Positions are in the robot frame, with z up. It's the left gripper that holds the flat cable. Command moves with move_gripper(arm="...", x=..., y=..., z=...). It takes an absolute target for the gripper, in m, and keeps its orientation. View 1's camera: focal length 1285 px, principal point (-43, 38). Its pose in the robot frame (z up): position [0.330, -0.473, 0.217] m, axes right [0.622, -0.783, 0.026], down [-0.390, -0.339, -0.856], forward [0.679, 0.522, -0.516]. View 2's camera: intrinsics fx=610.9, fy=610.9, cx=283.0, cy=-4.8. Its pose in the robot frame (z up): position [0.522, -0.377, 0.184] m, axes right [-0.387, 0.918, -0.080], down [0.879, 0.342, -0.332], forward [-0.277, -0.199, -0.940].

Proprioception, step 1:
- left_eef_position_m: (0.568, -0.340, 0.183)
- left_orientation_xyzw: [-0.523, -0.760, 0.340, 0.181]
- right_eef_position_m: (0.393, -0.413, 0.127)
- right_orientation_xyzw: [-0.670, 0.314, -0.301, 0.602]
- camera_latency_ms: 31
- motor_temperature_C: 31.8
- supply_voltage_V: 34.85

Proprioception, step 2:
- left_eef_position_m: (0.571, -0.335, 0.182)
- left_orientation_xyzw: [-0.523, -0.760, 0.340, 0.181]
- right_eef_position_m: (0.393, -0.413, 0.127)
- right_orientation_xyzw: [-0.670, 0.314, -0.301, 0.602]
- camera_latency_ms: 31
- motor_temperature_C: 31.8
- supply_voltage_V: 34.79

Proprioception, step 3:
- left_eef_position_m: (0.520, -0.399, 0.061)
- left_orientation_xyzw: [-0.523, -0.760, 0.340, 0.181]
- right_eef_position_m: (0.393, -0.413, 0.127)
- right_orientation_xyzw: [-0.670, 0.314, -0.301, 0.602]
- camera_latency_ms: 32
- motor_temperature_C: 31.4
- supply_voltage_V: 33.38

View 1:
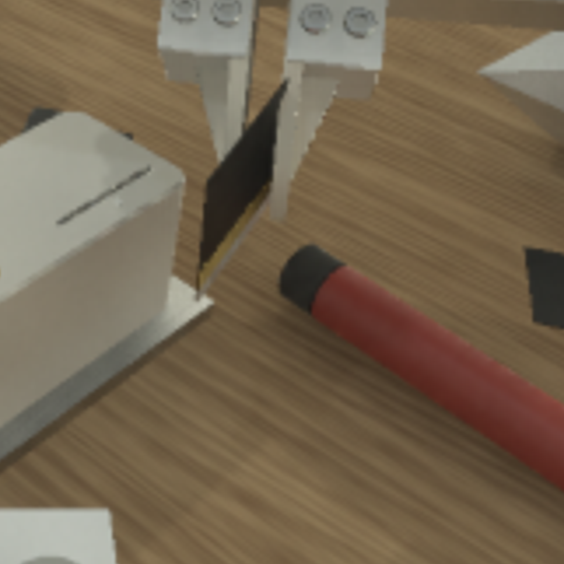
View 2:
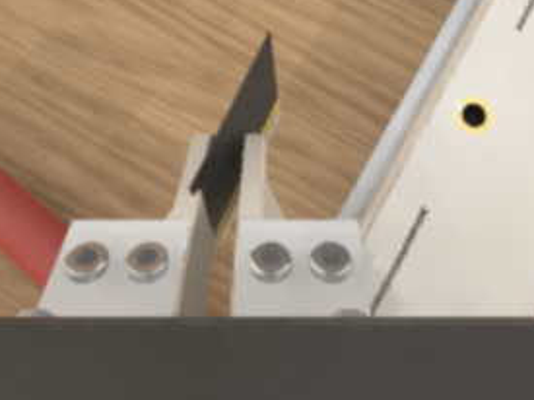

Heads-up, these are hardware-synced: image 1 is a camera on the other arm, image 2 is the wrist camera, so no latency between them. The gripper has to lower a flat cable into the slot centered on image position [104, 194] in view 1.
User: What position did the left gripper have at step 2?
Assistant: (0.571, -0.335, 0.182)
